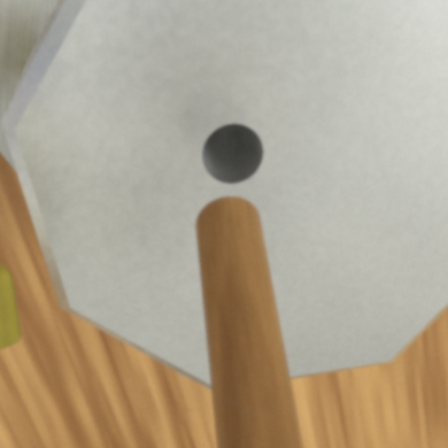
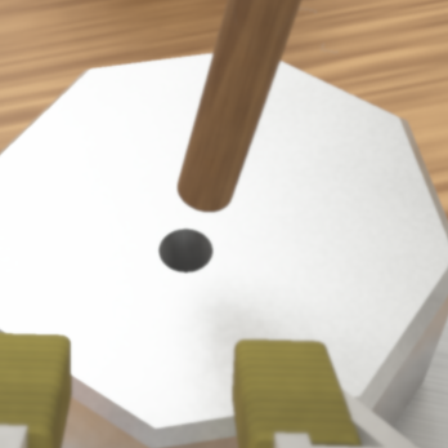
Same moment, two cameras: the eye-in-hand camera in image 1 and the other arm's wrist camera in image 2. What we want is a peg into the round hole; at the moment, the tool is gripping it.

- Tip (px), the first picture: (227, 224)
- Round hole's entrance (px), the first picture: (232, 154)
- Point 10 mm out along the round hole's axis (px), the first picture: (239, 188)
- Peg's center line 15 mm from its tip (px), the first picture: (241, 320)
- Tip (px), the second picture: (204, 190)
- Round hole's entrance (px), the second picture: (185, 250)
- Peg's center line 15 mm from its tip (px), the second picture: (233, 99)
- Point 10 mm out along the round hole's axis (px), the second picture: (186, 201)
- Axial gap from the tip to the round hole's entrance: 14.1 mm
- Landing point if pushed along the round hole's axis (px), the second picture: (202, 260)
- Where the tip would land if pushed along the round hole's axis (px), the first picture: (219, 172)
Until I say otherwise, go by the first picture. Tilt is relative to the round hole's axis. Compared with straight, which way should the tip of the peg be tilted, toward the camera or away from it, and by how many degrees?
Away from the camera, 10°
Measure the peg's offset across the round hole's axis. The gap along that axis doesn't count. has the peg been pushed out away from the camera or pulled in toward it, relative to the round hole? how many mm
pushed out away from the camera, 1.8 mm
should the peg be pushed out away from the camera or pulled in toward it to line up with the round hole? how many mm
pulled in toward the camera, 1.8 mm
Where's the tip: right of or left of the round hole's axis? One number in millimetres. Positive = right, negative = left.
-1.9
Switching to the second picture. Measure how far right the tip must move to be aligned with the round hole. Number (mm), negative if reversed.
-2.2
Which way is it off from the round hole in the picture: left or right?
Right
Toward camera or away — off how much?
1.5 mm toward the camera.
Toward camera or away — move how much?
1.5 mm away from the camera.
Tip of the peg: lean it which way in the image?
Right
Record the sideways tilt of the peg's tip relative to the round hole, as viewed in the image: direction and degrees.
Left, 10°
